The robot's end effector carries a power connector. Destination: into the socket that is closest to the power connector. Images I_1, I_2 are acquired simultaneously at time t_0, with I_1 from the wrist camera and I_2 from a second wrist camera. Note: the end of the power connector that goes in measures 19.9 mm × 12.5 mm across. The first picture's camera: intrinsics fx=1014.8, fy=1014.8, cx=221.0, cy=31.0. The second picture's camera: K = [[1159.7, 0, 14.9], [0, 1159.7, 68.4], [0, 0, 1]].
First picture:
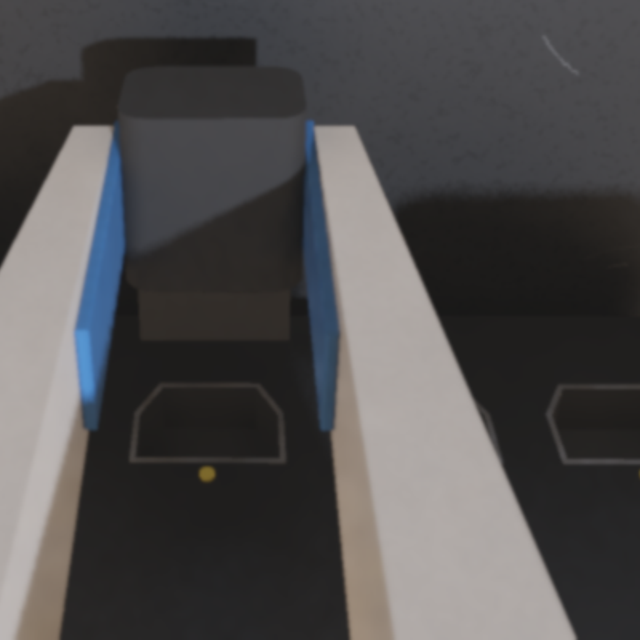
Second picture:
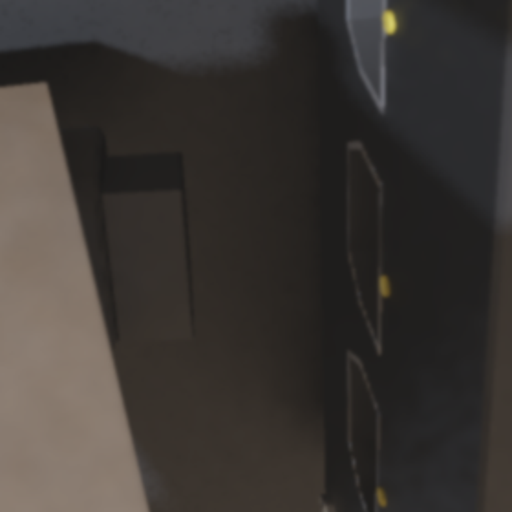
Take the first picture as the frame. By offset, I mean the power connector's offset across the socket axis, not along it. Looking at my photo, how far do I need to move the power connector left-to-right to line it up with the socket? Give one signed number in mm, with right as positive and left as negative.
-1.2 mm
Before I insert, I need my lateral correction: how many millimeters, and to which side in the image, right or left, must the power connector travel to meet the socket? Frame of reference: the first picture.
1.2 mm, left
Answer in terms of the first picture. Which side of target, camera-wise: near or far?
Far.
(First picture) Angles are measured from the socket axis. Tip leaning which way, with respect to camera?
Toward the camera.
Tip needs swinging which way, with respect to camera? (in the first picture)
Away from the camera.
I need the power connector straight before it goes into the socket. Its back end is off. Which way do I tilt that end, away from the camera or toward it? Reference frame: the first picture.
Toward the camera.
